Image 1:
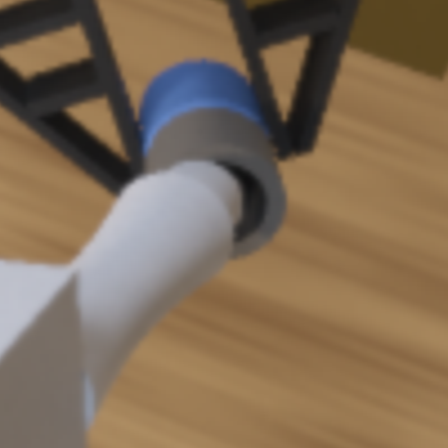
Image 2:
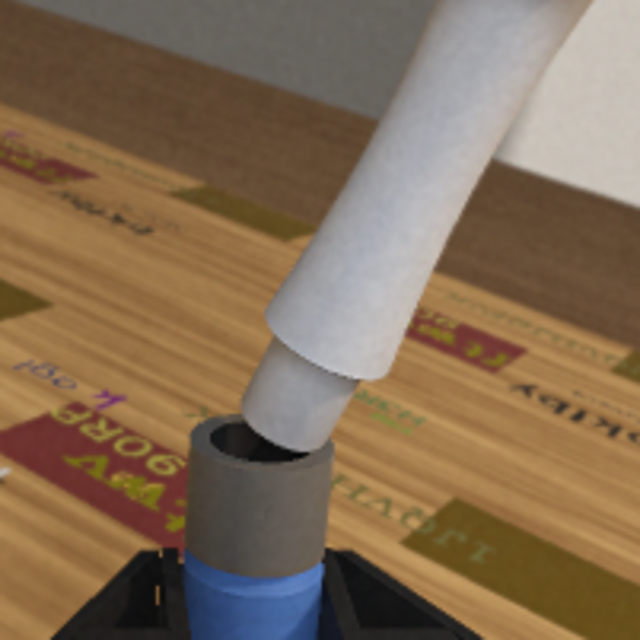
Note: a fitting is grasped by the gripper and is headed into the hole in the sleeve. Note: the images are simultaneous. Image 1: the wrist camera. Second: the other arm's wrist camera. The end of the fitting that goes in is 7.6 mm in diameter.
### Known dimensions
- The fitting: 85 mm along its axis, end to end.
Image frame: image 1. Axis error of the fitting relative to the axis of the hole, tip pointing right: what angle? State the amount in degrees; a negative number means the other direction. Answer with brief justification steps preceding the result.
Tip at [201, 198]
30 mm back along its center line: [85, 324]
If it were straight, that would be at [235, 365]
The difference has a component of 138.4 px left
At about 13.44 px/mm, that's 138.4 / 13.44 = 10.3 mm
Its tail end leans asin(10.3 / 30) = 20° that way, so its tip points right
So: 20
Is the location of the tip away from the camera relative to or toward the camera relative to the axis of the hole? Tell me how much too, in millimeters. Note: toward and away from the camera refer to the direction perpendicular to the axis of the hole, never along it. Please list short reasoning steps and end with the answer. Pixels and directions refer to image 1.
Image 1: tip at [201, 198], hole at [218, 204]
Image 2: tip at [281, 423], hole at [261, 441]
Let g be the gap along the axis, d the offset away from image 1's camera, and s the offset to the right in image 1
s ≈ -1.3 mm
In image 1 it looks -0.8 mm out along the axis: 0.44 g + 0.9 d + 0.01 s = -0.8
In image 2 it looks 1.6 mm out along the axis: 0.92 g + 0.39 d - 0.02 s = 1.6
Solving: g = 2.6 mm, d = -2.2 mm
So: Toward, 2.2 mm
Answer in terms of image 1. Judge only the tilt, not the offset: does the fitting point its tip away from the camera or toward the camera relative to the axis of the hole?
Away
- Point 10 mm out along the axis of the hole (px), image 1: [229, 253]
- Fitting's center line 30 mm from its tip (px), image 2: [463, 86]
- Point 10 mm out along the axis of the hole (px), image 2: [270, 326]
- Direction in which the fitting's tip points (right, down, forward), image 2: [-0.35, 0.82, 0.45]
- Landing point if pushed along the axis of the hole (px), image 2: [278, 452]
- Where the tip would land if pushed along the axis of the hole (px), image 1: [199, 186]
